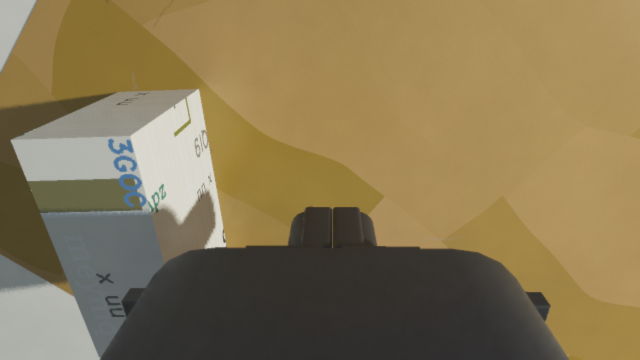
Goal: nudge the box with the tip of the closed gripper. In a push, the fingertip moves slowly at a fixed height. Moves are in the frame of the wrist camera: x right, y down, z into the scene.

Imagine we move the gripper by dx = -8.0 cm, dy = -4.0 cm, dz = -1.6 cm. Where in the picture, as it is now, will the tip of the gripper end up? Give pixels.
(98, 117)

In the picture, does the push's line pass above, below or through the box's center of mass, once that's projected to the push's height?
Above it

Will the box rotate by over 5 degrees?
Yes
